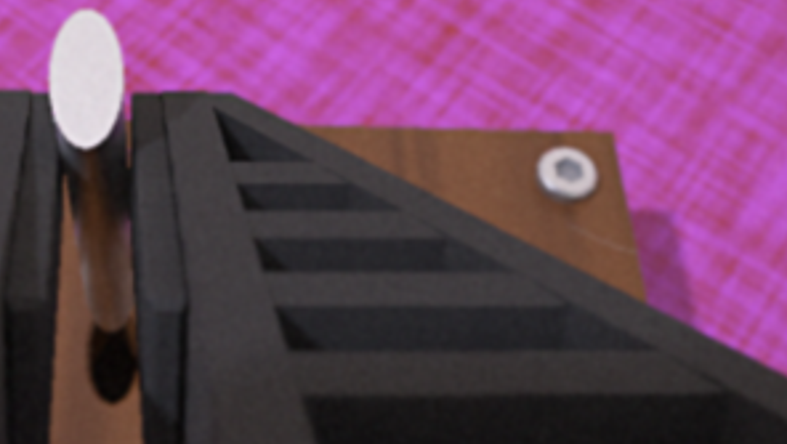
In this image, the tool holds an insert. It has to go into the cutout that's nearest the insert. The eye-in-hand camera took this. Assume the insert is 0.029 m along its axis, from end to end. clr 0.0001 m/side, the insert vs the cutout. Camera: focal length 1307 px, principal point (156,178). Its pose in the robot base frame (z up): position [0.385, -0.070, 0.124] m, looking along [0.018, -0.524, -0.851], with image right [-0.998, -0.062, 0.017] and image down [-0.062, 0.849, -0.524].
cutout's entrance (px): (114,351)
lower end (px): (110,275)
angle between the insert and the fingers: 49°
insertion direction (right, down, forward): [-0.02, 0.52, 0.85]
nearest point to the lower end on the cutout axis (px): (112,276)
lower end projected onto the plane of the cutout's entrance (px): (112,350)
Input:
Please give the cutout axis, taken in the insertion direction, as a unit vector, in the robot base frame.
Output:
[0.00, 0.00, -1.00]
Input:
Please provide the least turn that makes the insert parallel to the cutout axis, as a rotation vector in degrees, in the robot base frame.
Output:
[5, -2, 0]
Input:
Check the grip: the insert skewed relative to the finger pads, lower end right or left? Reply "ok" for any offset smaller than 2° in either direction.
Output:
right
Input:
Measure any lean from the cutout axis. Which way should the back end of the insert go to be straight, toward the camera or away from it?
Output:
Away from the camera, by 5°.
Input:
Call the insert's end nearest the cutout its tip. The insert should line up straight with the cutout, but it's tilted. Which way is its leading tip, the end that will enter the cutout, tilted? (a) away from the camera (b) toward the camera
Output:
a
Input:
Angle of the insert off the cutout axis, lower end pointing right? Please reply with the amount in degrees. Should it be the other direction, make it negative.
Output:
2
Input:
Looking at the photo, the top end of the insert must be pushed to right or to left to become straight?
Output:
right
